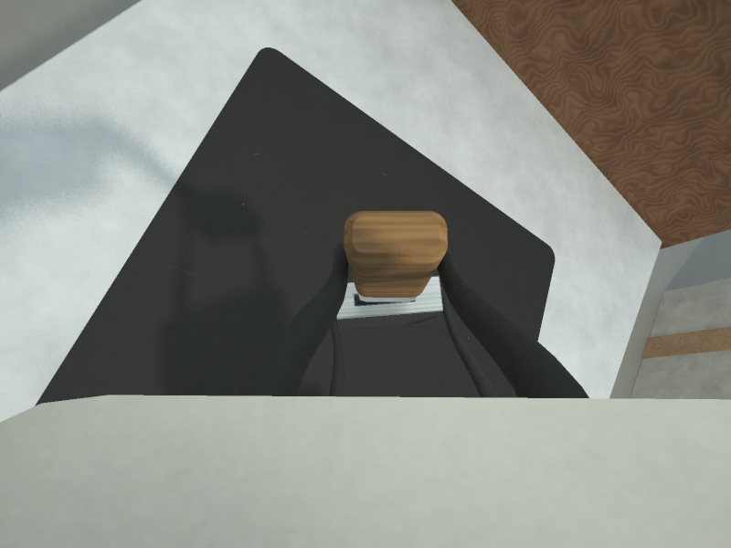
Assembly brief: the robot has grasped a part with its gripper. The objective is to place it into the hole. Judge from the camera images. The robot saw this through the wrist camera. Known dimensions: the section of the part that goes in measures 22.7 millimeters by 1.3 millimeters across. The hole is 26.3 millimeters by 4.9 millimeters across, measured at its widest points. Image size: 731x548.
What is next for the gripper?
Swing the part's rear end 2 deg to the right and 2 deg toward the top of the picture, pivoting on its leading end. Roll it 5 deg anticlockwise, as seen from its rear end. Move the part 2 mm toward the top of the picture. Then guide it straight in.
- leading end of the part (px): (386, 301)
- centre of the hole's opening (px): (384, 297)
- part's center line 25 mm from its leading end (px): (388, 293)
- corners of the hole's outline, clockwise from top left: (354, 294), (413, 290), (414, 300), (355, 305)
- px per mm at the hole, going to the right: 2.3
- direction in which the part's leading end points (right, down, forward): [0.02, 0.17, 0.98]

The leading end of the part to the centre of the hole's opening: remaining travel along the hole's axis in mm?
Can't tell exactly from nearly end-on: about 1 to 26 mm. A look from the side would help.
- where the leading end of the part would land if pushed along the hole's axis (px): (386, 302)
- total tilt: 3 deg
